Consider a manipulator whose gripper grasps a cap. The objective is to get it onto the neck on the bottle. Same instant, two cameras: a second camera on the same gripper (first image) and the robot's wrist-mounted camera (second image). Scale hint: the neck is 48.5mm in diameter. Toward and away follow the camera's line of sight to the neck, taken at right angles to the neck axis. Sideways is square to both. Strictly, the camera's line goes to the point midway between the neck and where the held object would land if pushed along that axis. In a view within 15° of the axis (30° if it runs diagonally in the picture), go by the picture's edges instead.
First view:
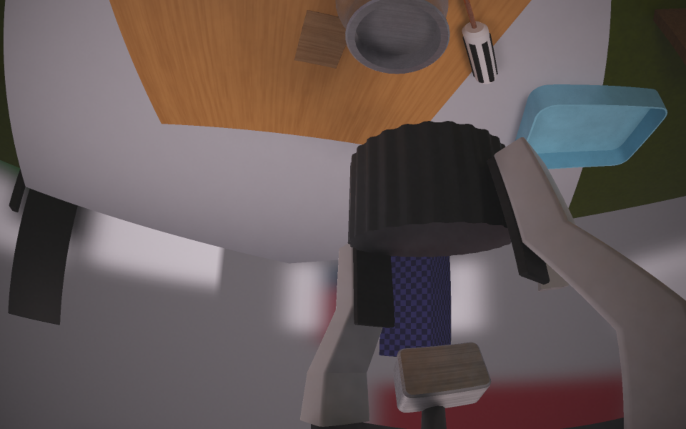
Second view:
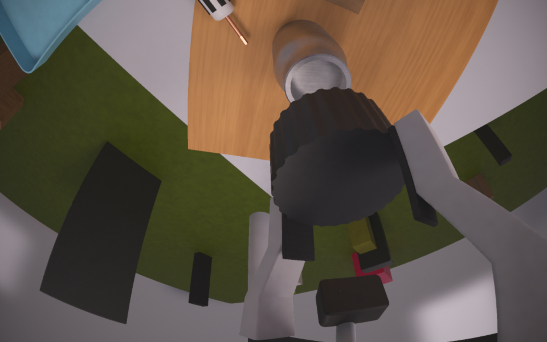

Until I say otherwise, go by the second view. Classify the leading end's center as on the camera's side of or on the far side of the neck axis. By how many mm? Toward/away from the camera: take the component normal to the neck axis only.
Camera's side, 6.5 mm
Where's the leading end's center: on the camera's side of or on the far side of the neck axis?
Camera's side
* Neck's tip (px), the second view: (318,86)
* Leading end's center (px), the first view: (429,165)
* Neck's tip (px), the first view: (398,39)
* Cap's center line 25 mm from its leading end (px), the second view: (342,182)
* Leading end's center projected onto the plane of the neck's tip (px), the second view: (309,81)
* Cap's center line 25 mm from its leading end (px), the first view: (433,235)
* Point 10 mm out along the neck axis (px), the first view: (400,52)
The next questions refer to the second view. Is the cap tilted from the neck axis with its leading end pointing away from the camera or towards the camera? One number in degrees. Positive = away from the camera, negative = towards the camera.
1.4
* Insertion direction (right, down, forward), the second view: [-0.03, -0.73, 0.68]
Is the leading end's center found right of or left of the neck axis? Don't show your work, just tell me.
Left
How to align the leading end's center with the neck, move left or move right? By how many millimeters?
Right, 4.9 mm
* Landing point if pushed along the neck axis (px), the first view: (412,47)
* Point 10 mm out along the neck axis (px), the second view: (321,93)
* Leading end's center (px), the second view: (329,141)
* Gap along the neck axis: 64.5 mm
